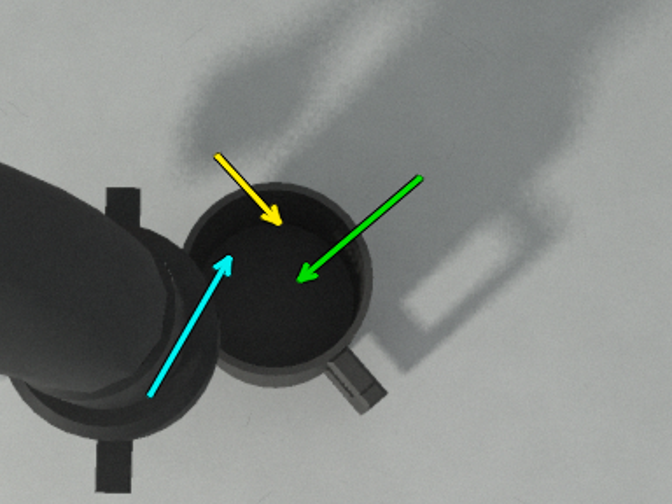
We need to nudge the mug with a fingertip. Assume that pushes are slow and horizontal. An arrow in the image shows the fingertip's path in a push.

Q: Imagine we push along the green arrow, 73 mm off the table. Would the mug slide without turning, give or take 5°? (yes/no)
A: yes
